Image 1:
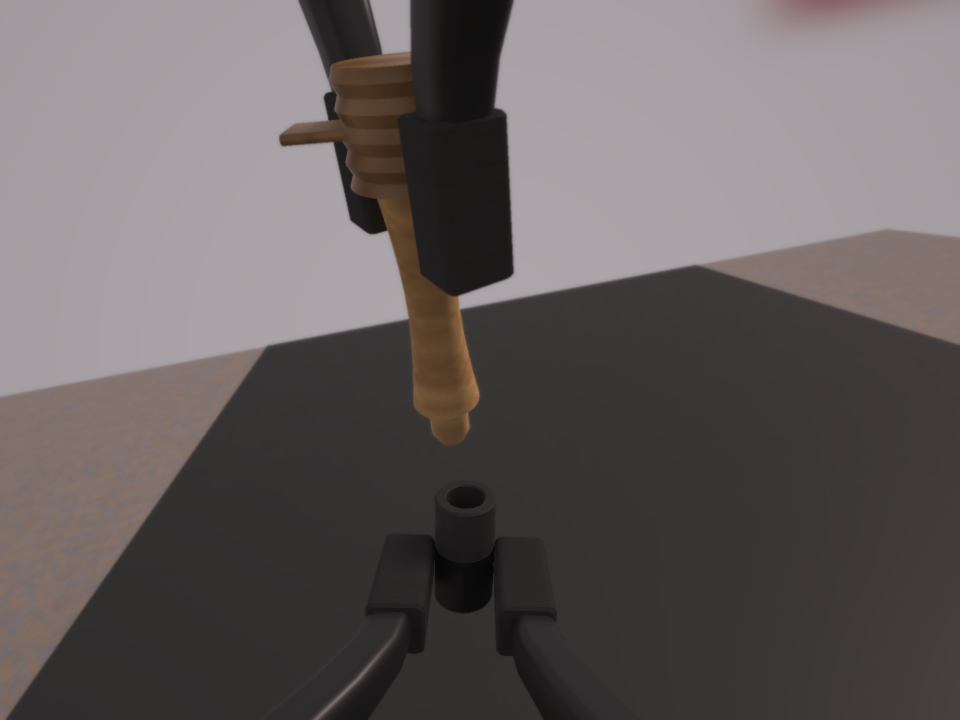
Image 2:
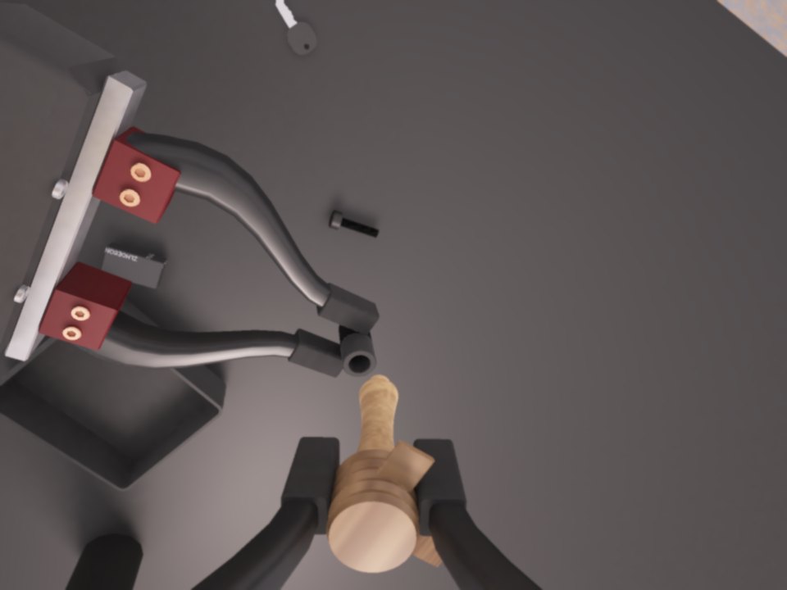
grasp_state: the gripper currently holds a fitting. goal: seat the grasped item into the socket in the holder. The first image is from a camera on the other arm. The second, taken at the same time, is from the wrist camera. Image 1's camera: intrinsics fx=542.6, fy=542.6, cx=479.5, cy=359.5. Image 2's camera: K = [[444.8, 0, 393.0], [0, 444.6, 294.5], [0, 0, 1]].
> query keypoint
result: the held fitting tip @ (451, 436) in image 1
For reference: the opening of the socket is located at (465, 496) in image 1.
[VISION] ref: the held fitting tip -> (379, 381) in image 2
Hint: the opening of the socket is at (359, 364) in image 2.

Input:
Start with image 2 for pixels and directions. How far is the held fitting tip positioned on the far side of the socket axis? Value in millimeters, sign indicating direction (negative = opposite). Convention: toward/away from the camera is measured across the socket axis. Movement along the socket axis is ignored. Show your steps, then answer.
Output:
Image 2: tip at (379, 381), socket at (359, 364)
Image 1: tip at (451, 436), socket at (465, 496)
Let g be the gap along the axis, d the offset away from image 2's camera, and s the offset to the right in image 2
s ≈ 5.6 mm
In image 2 it looks 7.1 mm out along the axis: 0.62 g + 0.79 d - 0.02 s = 7.1
In image 1 it looks -3.1 mm across the axis (right is positive): 0.76 d - 0.64 s = -3.1
Solving: g = 10.8 mm, d = 0.6 mm
Final answer: +0.6
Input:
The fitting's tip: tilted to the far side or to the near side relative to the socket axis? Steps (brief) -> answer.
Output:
Tip at (379, 381)
50 mm back along its center line: (375, 479)
If it were straight, that would be at (407, 512)
The difference has a component of 32.3 px to the near side
At about 2.64 px/mm, that's 32.3 / 2.64 = 12.2 mm
Its tail end leans asin(12.2 / 50) = 14° that way, so its tip points to the far side
Final answer: far side
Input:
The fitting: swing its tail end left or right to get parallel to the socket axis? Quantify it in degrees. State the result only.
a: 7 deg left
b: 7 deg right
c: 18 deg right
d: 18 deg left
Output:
b
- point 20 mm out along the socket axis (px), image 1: (467, 404)
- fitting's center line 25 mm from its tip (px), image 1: (436, 331)
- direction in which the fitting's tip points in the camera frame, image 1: [0.08, 0.82, 0.56]
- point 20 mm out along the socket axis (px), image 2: (365, 402)
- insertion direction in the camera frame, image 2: [-0.17, -0.48, 0.86]
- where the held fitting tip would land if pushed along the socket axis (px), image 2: (375, 362)
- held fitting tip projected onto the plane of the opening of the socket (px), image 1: (451, 482)
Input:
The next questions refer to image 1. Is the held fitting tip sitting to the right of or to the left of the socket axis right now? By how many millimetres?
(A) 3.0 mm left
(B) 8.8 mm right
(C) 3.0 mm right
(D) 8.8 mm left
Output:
A
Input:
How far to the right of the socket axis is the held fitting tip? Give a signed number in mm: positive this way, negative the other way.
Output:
-3.0
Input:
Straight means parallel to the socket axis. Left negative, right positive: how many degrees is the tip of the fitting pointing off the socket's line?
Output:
6°
